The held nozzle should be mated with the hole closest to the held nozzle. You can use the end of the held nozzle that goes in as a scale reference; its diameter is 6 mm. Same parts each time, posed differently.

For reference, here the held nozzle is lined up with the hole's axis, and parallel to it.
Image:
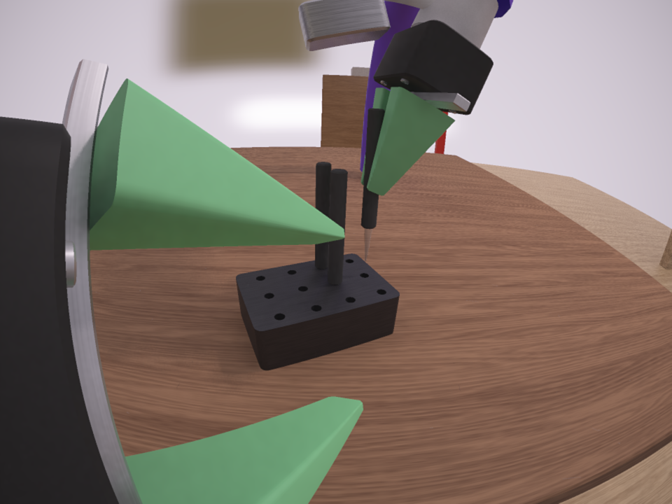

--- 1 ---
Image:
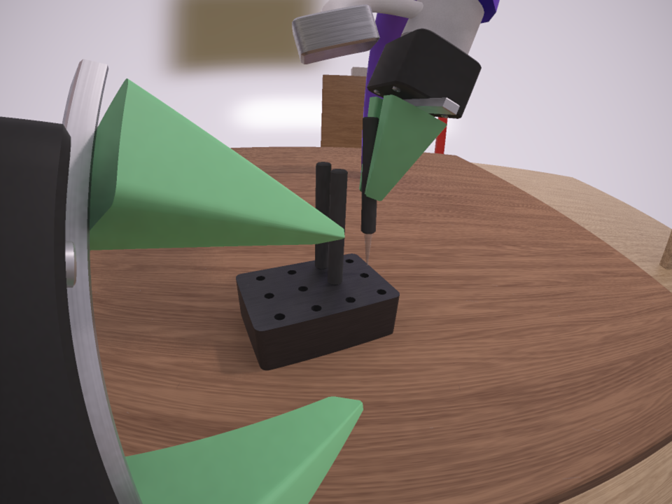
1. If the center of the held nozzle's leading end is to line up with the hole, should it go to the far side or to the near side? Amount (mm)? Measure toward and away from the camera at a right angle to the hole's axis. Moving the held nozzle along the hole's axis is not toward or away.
3.5 mm to the near side
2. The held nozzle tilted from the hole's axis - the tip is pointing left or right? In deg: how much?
2.5° right
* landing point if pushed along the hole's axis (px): (366, 273)
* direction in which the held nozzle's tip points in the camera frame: [0.01, 0.91, 0.41]
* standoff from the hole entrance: 6.5 mm

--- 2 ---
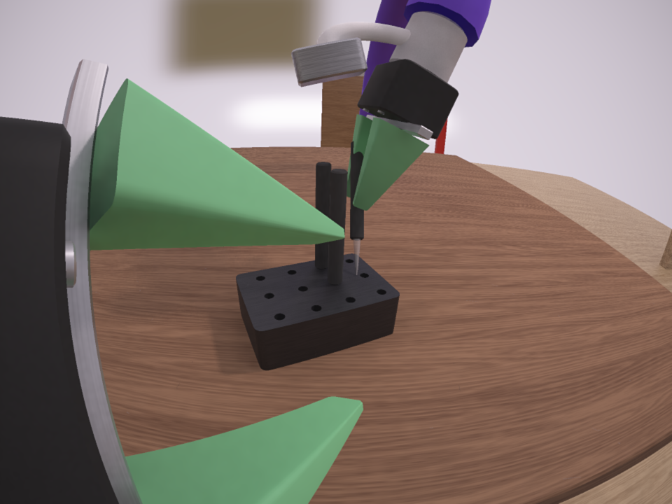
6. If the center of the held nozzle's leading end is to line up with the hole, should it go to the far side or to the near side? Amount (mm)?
1.2 mm to the far side
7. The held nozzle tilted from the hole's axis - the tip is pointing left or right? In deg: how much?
3.9° right
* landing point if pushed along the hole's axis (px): (356, 275)
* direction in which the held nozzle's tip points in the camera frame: [-0.02, 0.99, -0.13]
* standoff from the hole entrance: 0.5 mm

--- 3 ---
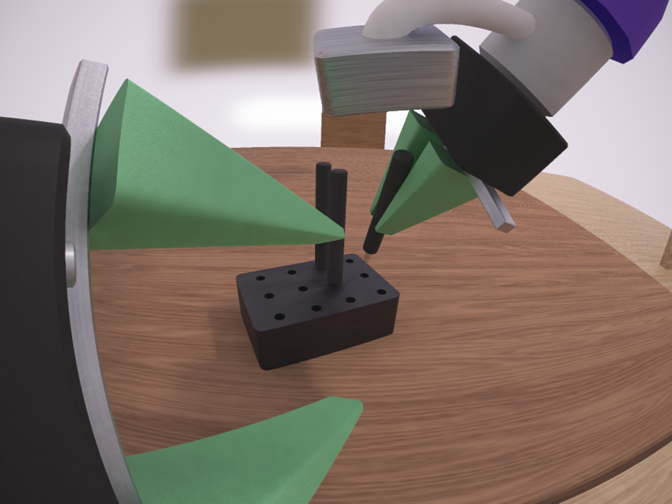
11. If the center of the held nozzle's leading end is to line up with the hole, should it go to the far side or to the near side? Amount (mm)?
0.5 mm to the far side
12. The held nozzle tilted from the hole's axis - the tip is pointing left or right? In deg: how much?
8.9° left
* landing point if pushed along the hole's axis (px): (361, 275)
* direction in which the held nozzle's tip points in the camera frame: [-0.13, 0.56, 0.82]
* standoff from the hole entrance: 5.2 mm

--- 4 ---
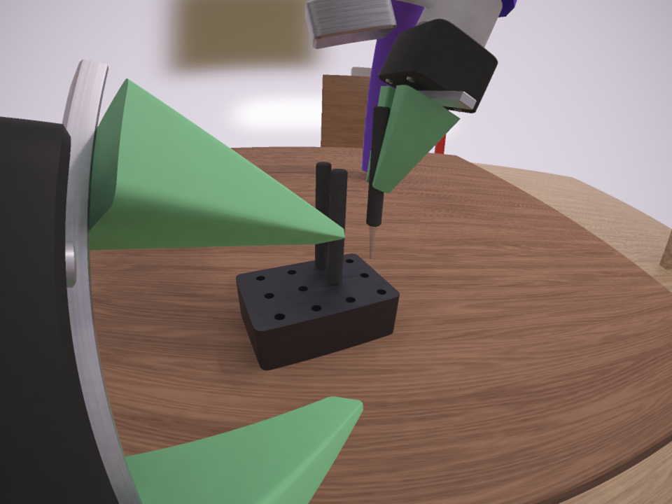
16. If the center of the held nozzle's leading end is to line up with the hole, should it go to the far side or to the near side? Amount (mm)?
1.2 mm to the near side
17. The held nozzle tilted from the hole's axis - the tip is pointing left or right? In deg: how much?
0.0°
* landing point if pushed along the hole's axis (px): (368, 275)
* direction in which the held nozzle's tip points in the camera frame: [-0.03, 0.89, 0.45]
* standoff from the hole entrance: 13.8 mm

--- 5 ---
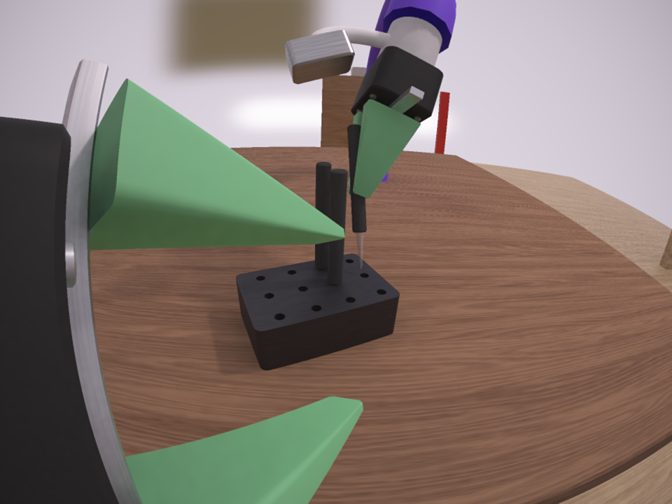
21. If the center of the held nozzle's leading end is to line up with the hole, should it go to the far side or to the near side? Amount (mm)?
1.5 mm to the near side
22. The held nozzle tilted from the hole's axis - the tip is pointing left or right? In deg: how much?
6.9° right
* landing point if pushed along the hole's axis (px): (360, 274)
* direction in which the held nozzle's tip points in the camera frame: [0.05, 0.99, 0.10]
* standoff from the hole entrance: 4.8 mm

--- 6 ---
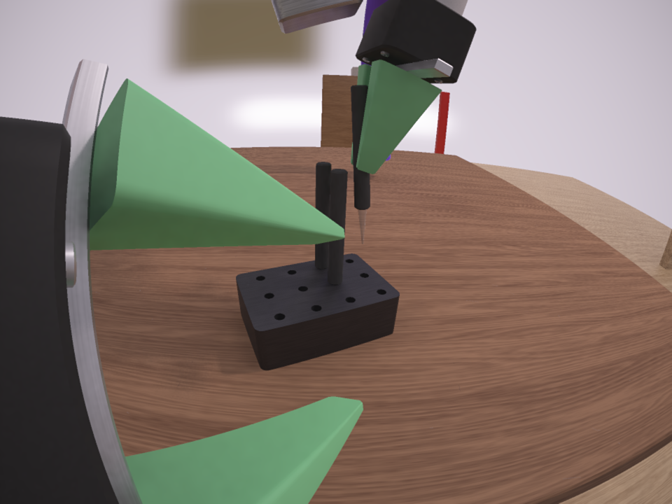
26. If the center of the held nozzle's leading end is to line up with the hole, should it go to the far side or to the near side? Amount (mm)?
2.1 mm to the far side
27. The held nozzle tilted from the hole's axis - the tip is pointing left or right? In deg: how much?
4.2° right
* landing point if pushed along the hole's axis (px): (360, 276)
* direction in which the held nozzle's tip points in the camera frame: [0.04, 0.89, 0.46]
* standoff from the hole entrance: 26.6 mm

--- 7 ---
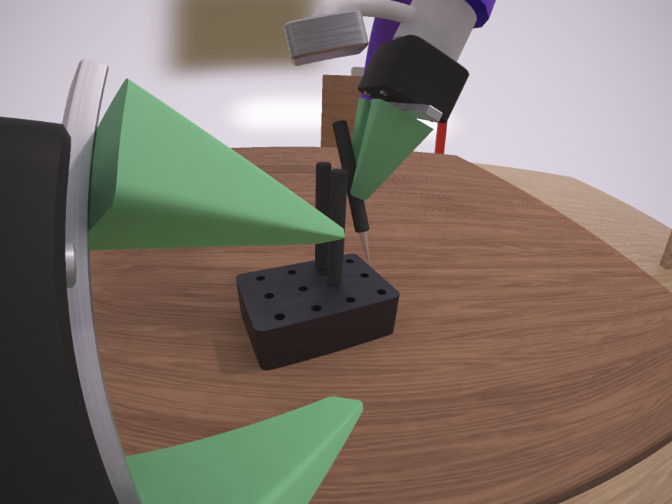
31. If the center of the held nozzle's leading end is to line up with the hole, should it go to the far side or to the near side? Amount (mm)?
0.8 mm to the far side
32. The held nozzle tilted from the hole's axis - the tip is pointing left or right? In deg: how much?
15.8° right
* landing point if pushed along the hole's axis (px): (368, 276)
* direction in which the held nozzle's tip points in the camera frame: [0.21, 0.96, 0.19]
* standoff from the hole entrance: 7.9 mm
